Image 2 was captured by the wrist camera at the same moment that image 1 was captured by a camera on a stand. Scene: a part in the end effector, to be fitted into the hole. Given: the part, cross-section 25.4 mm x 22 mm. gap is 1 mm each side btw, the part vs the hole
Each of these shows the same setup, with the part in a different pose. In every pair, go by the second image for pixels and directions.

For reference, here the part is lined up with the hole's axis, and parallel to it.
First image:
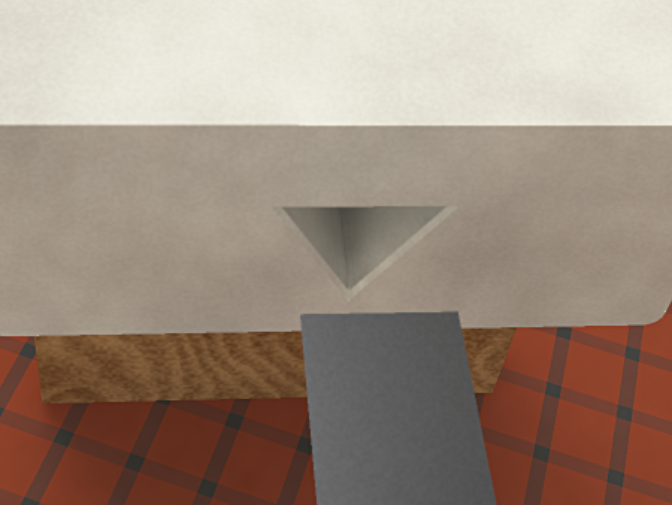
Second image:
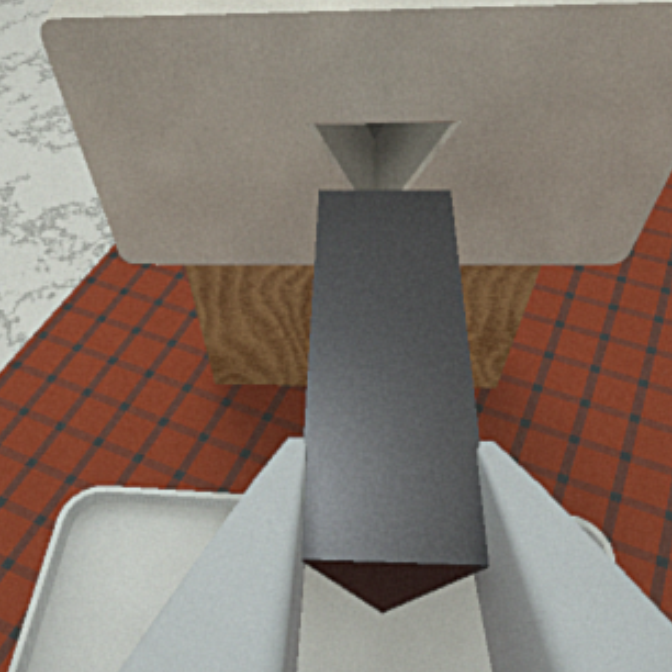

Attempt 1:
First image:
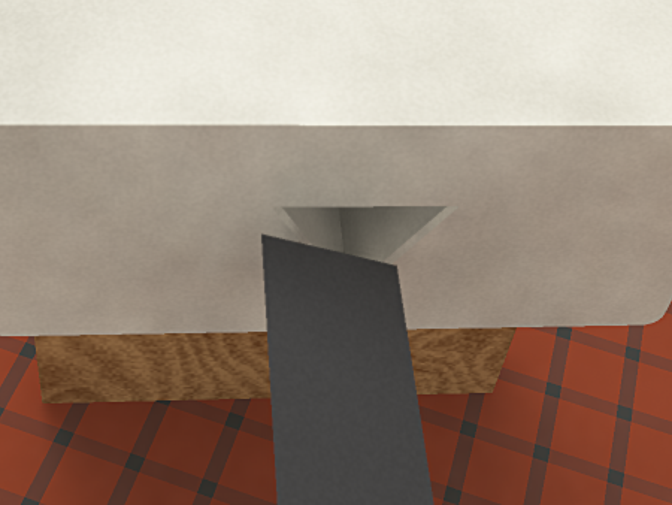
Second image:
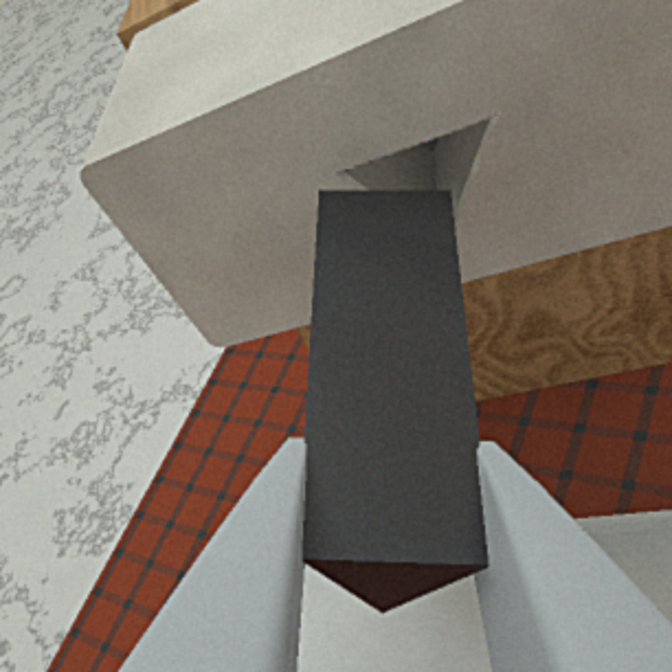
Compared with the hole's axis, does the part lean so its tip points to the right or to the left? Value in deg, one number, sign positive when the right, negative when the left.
0
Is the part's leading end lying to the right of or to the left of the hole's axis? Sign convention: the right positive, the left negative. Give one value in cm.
-0.90
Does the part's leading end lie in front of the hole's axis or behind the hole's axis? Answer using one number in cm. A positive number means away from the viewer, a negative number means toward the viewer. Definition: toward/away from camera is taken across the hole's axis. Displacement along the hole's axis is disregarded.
0.22
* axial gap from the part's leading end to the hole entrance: 0.69 cm

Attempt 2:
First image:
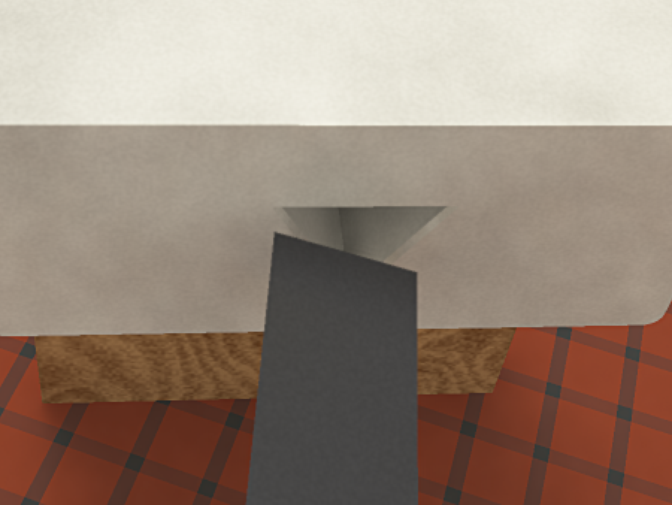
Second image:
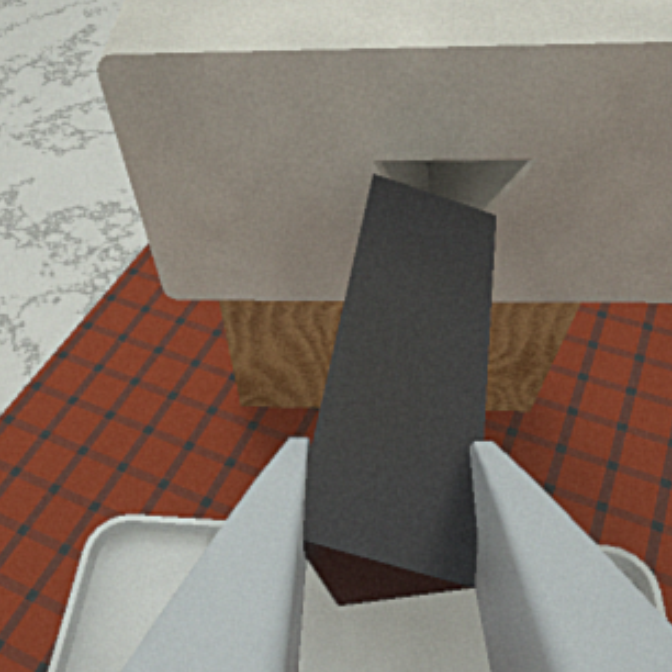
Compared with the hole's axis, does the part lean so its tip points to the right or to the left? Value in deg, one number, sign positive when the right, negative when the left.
8
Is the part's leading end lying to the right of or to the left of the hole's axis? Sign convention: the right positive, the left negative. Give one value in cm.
-0.58
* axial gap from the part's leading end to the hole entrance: 0.77 cm

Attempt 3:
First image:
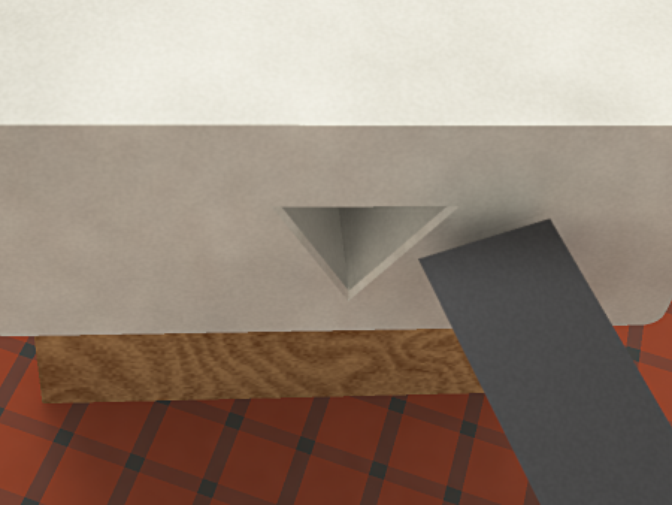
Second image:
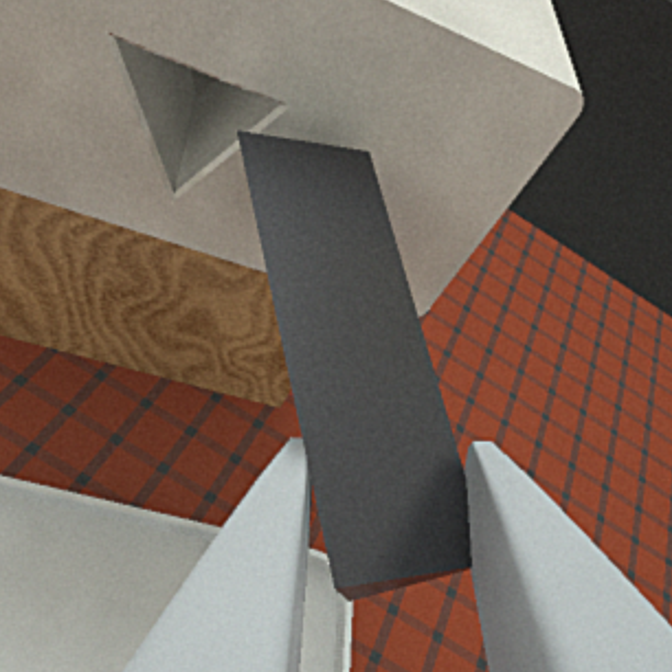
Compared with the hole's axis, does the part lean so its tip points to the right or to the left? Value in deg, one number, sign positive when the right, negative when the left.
-17
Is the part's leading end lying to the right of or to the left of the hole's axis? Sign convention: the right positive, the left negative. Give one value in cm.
1.96
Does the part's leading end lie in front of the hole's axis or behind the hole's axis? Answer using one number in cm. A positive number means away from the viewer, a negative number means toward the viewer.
0.22
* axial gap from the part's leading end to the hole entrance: 0.45 cm

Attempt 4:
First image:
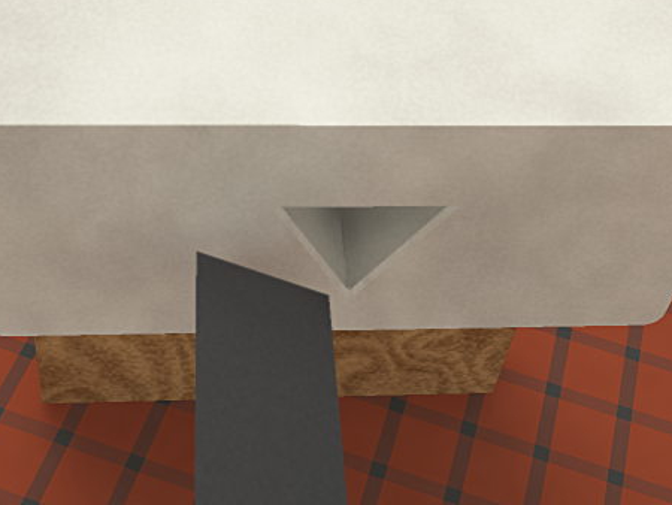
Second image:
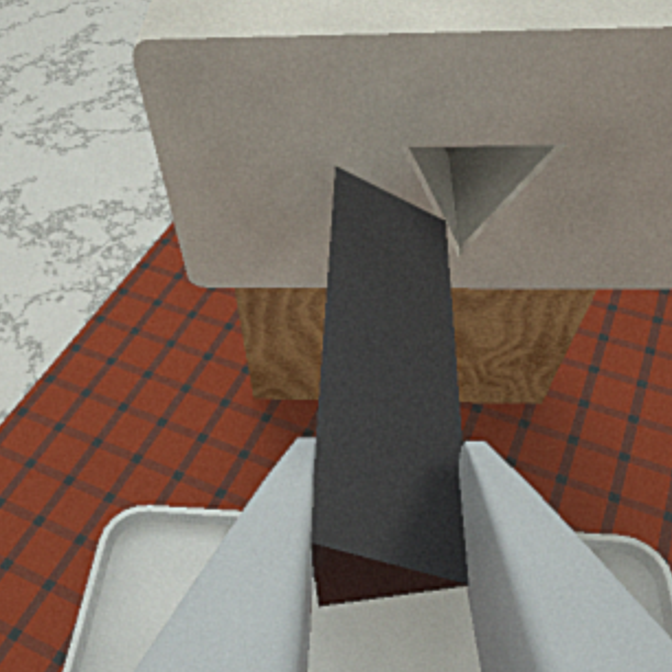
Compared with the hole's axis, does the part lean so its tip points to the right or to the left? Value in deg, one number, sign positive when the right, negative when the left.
1
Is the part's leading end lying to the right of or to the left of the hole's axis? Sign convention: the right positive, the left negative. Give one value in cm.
-2.09
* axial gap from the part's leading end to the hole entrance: 1.14 cm

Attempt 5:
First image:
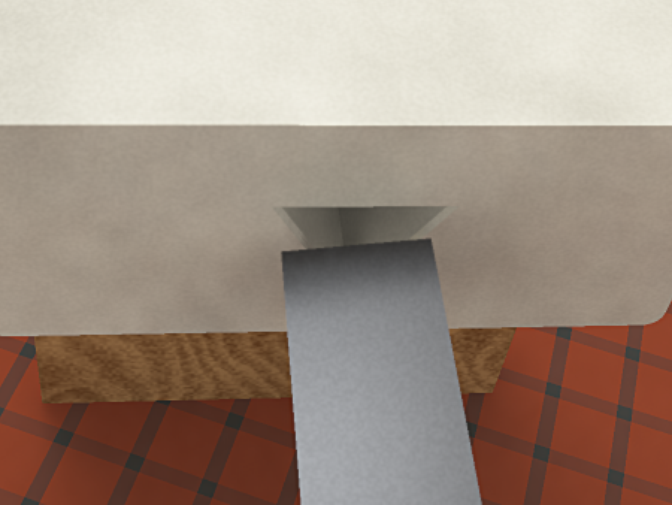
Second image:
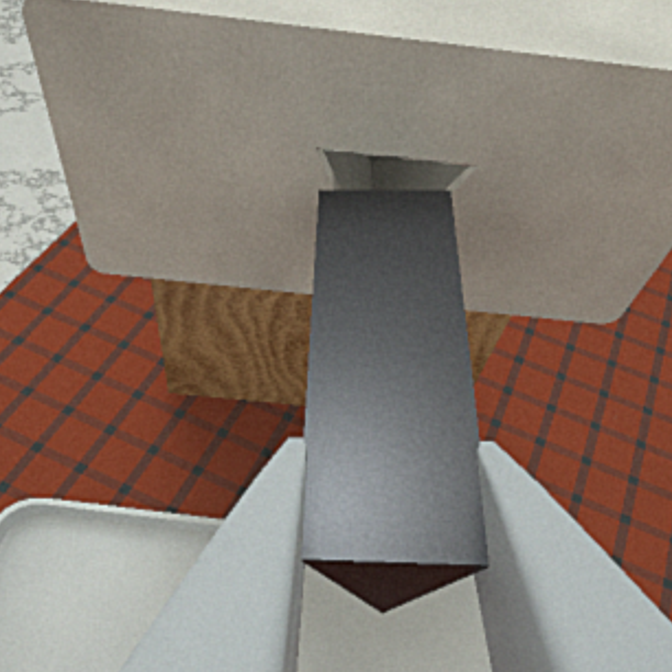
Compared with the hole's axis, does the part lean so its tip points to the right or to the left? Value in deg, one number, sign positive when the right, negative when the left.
0
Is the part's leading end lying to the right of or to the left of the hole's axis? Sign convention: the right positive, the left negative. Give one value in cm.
-0.14
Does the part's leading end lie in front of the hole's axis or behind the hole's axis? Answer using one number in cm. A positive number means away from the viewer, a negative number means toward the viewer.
0.18
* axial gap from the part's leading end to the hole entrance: 0.49 cm
